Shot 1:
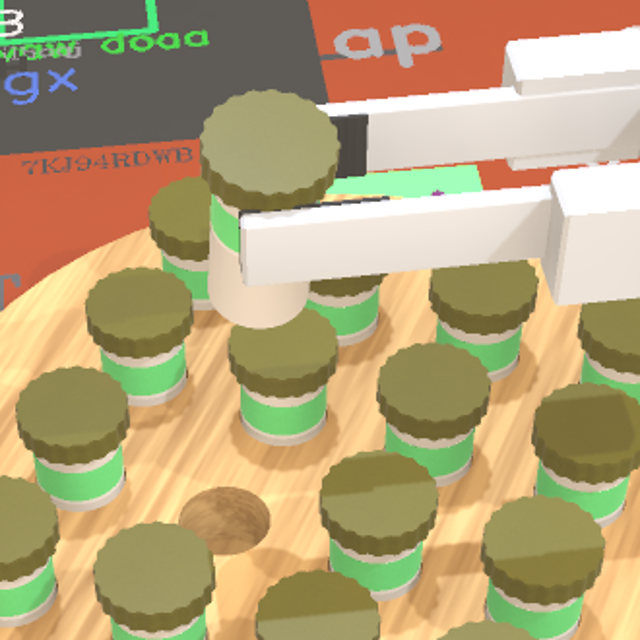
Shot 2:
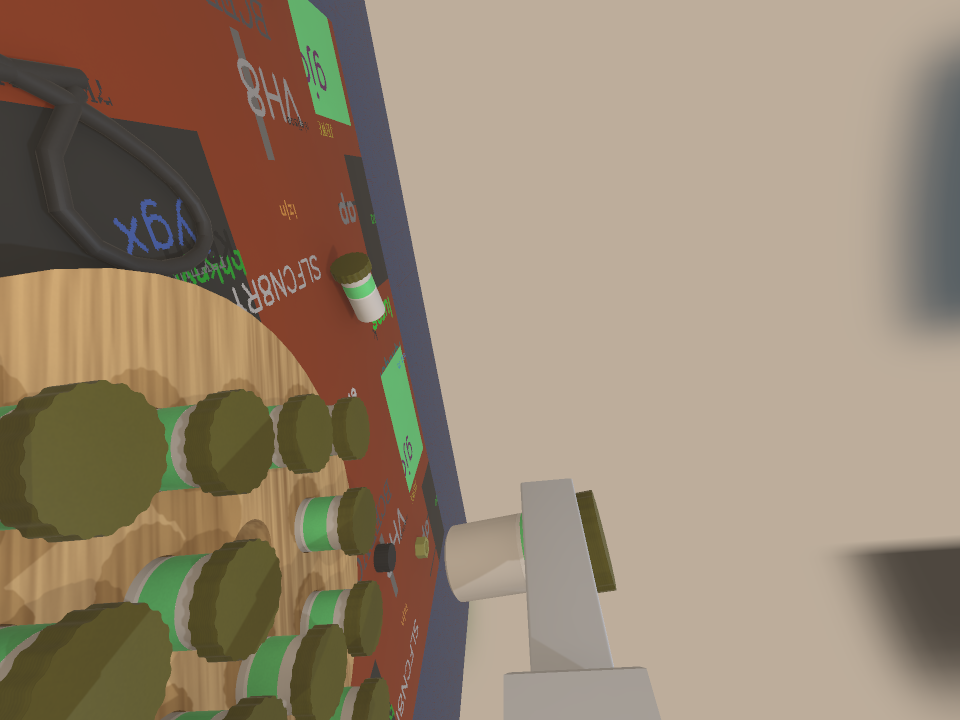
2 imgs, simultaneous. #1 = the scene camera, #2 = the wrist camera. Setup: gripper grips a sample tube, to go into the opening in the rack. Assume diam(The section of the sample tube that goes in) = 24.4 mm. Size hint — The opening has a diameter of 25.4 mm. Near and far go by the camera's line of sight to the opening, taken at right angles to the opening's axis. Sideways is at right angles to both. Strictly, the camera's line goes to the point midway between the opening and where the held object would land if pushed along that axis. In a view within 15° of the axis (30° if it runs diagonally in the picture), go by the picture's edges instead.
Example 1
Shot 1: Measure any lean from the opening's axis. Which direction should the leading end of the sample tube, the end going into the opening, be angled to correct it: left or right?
right
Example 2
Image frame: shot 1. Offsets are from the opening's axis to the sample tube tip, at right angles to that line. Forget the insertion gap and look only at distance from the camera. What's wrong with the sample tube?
Too far from the camera.
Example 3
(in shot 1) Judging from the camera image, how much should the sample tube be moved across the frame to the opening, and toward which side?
10.3 mm toward the left
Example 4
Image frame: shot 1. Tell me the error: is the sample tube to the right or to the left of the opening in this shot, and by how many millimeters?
To the right, 10.3 millimeters
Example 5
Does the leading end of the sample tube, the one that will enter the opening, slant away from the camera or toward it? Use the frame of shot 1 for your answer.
away
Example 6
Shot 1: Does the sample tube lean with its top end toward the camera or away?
toward
